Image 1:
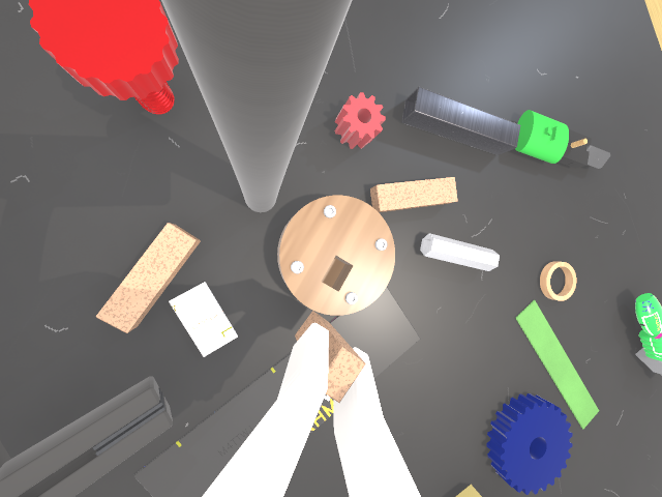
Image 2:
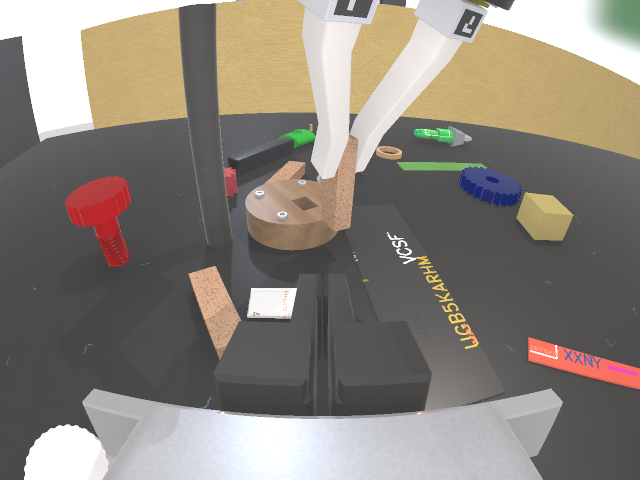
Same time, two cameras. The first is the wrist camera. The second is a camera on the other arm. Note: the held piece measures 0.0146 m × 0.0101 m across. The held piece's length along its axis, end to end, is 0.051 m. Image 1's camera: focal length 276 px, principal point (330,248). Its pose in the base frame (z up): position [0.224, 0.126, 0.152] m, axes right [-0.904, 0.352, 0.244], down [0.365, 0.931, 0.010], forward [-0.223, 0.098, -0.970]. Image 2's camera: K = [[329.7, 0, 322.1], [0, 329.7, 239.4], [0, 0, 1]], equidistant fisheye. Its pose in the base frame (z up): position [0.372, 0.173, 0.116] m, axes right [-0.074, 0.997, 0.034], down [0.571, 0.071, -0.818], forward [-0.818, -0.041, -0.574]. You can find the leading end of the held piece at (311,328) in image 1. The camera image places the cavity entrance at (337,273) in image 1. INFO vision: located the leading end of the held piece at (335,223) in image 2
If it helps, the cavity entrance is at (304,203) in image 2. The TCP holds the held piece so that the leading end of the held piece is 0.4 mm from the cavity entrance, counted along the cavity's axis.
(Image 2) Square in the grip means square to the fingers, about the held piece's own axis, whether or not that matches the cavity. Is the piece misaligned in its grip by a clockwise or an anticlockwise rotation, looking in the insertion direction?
Clockwise
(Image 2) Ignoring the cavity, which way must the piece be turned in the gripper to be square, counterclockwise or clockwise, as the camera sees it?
It must be turned counterclockwise in the gripper.
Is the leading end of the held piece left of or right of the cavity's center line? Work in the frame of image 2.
Right
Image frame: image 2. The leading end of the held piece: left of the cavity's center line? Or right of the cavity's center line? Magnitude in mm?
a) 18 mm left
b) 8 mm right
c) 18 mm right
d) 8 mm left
c
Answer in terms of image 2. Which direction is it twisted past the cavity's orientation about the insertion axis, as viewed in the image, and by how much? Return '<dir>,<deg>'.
clockwise,7.2
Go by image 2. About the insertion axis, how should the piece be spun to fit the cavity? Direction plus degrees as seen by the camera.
CCW 7.2°
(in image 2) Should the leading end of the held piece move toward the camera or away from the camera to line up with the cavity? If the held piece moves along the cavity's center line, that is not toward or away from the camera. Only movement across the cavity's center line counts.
Away
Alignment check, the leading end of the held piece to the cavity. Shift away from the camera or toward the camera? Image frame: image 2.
Away
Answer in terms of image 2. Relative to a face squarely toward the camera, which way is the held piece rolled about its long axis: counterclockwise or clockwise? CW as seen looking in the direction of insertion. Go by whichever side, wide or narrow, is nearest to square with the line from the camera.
Counterclockwise
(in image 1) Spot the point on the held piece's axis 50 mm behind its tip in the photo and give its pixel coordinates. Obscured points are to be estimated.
(340,374)
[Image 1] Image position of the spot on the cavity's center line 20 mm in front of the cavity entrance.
(349,278)
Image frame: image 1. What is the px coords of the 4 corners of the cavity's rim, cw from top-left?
(336,255), (353,265), (338,291), (320,281)
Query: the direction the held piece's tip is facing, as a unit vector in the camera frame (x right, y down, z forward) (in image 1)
[-0.25, -0.01, 0.97]
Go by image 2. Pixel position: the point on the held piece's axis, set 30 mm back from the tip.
(339,174)
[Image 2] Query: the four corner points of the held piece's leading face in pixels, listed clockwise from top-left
(322,219), (336,216), (348,228), (334,231)
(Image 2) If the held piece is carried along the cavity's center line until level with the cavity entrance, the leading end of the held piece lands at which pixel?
(335,224)
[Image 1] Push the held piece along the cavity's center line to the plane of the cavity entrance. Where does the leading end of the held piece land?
(311,328)
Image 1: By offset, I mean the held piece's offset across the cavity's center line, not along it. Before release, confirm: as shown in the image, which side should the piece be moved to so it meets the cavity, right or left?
Right
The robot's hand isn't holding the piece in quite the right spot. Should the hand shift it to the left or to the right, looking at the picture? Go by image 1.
It should shift it to the right.
